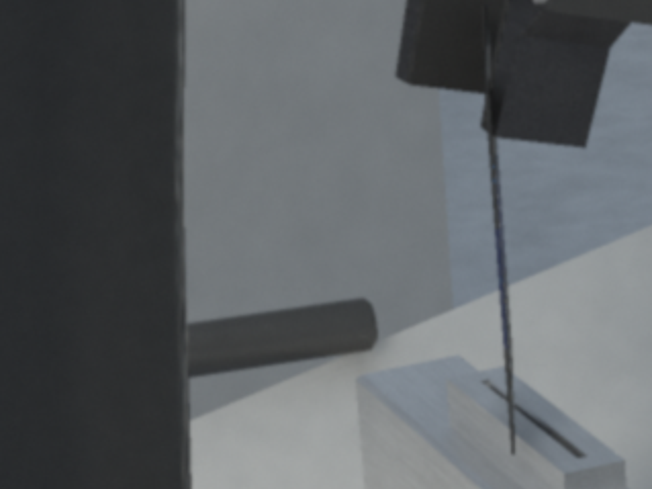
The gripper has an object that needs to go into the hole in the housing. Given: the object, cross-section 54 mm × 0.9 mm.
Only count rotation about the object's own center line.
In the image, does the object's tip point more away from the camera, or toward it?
Away
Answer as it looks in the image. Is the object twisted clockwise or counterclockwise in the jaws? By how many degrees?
23 deg clockwise
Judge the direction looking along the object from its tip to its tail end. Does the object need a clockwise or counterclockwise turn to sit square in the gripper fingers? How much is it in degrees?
23 deg clockwise
